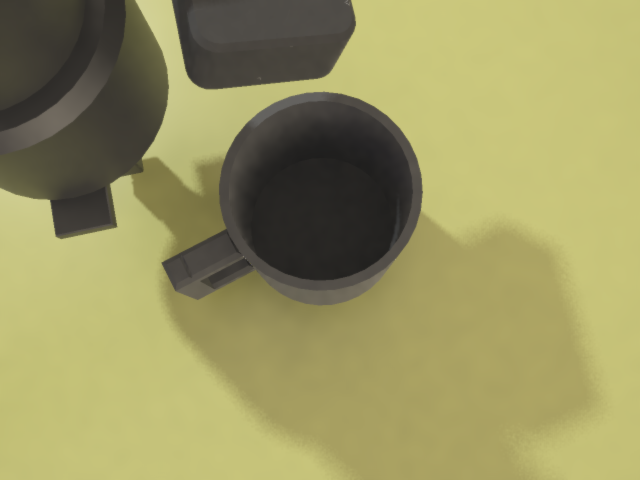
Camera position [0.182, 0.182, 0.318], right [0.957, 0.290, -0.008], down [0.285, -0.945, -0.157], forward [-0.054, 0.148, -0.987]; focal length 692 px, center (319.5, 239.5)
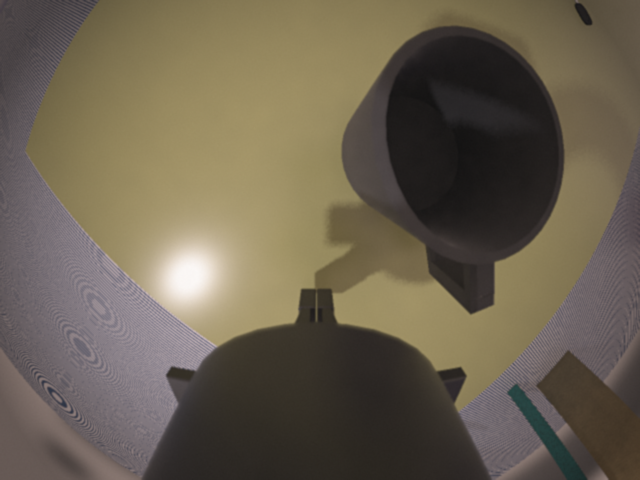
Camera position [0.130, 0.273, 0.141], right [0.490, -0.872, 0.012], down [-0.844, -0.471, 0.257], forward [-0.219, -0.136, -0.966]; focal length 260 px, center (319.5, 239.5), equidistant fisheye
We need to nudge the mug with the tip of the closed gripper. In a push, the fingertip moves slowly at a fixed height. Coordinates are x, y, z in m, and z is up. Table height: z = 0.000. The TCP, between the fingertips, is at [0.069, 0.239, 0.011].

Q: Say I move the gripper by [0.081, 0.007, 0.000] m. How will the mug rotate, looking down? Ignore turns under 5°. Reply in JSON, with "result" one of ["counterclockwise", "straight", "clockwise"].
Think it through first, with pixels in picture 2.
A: The push goes from [316, 299] to [382, 165].
In picture 2, it goes mostly up.
The center of mass is at [433, 163]. Projected to the push's height, it's at [414, 164].
The push's line passes left of the center of mass.
Pushing up, left of the center of mass, turns it clockwise.
Answer: {"result": "clockwise"}
